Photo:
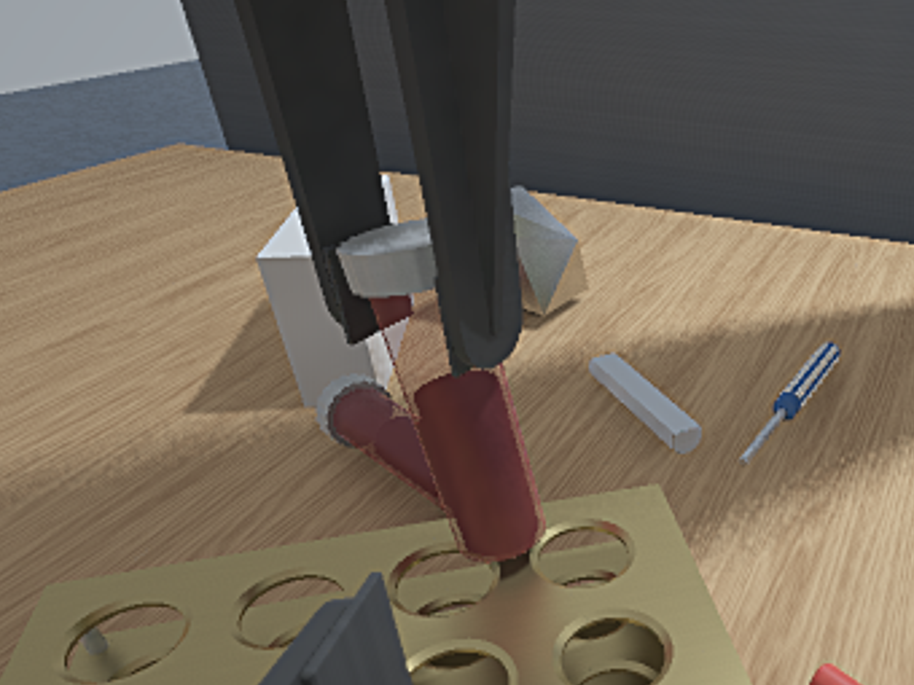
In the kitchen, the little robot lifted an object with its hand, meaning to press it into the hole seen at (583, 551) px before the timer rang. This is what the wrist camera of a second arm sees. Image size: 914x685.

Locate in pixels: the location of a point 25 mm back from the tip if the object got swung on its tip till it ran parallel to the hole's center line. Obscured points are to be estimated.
(491, 466)

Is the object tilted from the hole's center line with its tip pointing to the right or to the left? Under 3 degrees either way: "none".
Right

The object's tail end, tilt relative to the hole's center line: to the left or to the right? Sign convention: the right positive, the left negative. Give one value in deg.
-7.0

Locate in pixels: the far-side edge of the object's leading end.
(502, 516)

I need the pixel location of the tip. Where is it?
(503, 537)

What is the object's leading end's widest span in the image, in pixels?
82

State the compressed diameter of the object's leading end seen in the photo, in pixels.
42

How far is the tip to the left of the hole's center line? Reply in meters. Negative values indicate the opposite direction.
0.022

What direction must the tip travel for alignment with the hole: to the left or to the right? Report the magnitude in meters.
0.022 m right

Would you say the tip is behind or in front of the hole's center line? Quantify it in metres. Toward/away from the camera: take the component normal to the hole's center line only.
0.007 m behind

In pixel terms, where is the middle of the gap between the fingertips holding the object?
(431, 343)

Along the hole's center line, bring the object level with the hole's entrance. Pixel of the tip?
(504, 547)

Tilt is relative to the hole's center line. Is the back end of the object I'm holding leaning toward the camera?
No.

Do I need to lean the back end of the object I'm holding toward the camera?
Yes.

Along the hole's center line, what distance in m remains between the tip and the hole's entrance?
0.004 m

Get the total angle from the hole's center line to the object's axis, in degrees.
9.7
